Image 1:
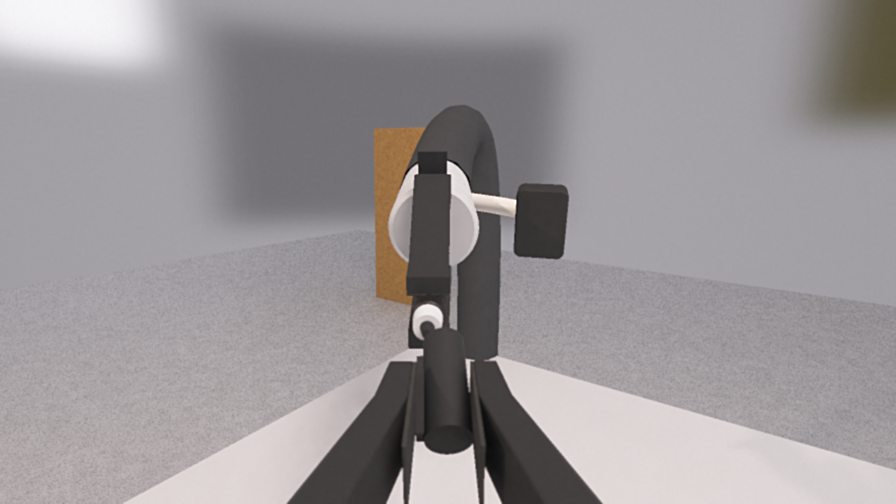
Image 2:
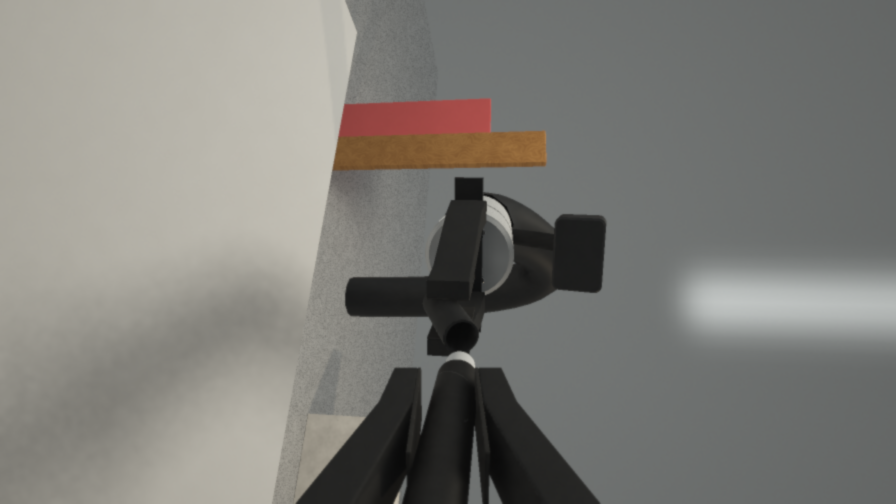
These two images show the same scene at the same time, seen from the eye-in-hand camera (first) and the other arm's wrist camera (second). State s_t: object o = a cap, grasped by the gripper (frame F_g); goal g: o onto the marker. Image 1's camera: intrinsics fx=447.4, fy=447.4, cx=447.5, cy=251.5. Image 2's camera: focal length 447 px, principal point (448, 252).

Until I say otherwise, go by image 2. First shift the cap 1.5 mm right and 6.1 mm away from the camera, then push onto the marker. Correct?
Not yet. Tilt the cap's rear end 21° right, pivoting on its leading end. Then make that move, and guide it straight on.

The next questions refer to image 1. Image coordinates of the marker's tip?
(426, 334)

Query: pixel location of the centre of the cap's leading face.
(443, 341)

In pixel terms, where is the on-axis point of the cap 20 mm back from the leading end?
(445, 386)

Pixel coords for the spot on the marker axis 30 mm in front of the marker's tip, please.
(423, 374)

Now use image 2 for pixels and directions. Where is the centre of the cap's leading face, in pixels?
(461, 336)

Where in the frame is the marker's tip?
(461, 357)

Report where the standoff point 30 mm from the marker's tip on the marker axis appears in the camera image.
(466, 328)

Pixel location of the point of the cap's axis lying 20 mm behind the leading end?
(448, 317)

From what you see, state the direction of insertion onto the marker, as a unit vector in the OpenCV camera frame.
[-0.11, 0.21, -0.97]

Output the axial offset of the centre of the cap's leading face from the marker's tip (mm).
5.2

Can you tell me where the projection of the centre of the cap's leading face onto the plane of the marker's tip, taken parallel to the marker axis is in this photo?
(460, 342)

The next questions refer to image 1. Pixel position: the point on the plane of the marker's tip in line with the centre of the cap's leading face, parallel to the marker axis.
(443, 335)

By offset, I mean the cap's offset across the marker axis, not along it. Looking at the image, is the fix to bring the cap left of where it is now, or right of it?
The fix is to bring it left.

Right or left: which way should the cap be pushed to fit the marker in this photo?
It should be pushed to the left.
